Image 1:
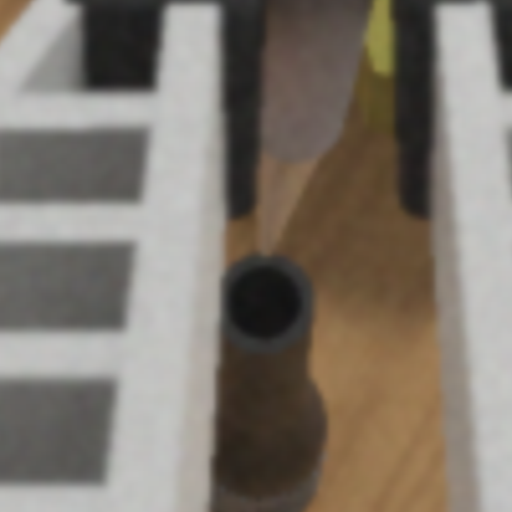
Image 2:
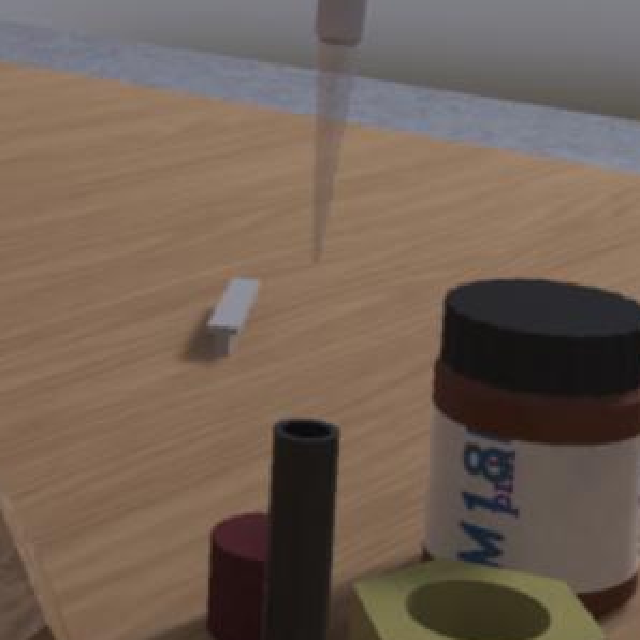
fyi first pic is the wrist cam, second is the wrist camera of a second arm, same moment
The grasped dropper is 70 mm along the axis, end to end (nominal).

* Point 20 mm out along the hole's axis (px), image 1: (266, 234)
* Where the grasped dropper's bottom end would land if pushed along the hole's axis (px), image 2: (305, 436)
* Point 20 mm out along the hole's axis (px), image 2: (314, 289)
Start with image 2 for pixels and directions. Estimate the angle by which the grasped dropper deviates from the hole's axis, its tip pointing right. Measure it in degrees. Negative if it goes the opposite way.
-2.8
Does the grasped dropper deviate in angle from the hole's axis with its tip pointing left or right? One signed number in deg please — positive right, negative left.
-2.8
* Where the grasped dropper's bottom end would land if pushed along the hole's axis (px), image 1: (263, 331)
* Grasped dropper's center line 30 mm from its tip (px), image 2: (338, 42)
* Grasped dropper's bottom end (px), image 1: (266, 249)
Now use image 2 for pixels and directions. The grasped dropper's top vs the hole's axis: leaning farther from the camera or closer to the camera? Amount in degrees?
Closer, 0.6 degrees
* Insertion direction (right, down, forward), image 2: [-0.04, 0.99, 0.15]
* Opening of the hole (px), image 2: (306, 429)
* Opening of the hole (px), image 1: (264, 302)
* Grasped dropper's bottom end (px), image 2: (315, 262)
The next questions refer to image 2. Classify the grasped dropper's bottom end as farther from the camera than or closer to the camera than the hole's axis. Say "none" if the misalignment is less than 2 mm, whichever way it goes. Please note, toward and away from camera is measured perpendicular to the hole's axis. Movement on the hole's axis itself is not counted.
Closer
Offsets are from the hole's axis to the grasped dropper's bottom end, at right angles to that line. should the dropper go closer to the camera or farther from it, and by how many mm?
farther from the camera, 2.6 mm
